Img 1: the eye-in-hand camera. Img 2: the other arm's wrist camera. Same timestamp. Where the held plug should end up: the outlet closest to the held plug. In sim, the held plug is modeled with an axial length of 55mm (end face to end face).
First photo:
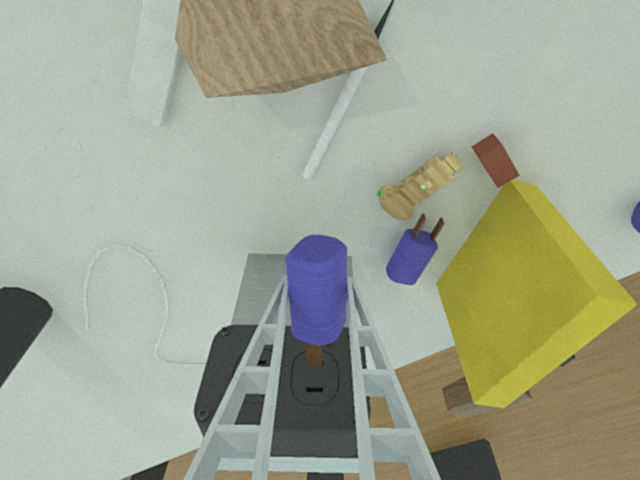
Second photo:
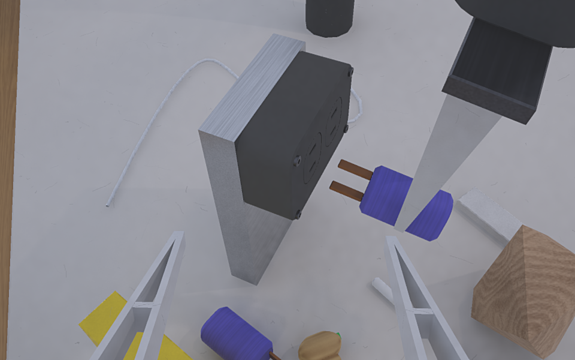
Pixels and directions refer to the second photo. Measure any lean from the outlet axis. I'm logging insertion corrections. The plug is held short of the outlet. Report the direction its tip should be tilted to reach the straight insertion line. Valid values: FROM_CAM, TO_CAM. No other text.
FROM_CAM
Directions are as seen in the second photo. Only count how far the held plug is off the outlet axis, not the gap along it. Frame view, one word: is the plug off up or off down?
down
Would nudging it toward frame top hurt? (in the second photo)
No
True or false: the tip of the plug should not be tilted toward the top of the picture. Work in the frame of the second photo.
True
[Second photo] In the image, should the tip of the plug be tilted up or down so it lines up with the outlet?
down
